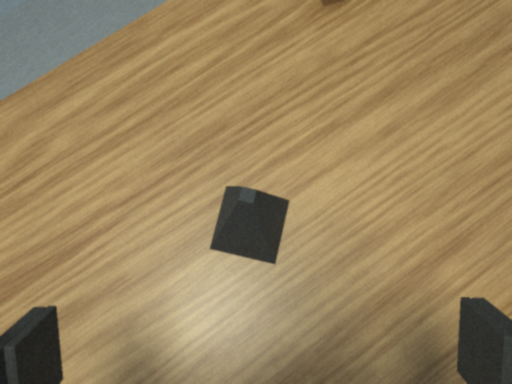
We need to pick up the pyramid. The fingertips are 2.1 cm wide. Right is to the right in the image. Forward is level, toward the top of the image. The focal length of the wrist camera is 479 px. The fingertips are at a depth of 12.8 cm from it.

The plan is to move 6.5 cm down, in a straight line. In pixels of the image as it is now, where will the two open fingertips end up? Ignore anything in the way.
(126, 337) and (392, 331)

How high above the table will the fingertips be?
4.2 cm

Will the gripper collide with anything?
No.

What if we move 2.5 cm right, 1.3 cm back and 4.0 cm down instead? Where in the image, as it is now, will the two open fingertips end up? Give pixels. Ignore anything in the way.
(177, 378) and (488, 371)

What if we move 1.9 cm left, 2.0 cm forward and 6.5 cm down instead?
(82, 285) and (341, 279)

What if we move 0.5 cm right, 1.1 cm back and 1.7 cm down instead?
(96, 380) and (456, 373)

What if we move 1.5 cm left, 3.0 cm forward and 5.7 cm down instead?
(89, 258) and (355, 252)

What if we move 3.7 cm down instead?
(103, 339) and (414, 332)
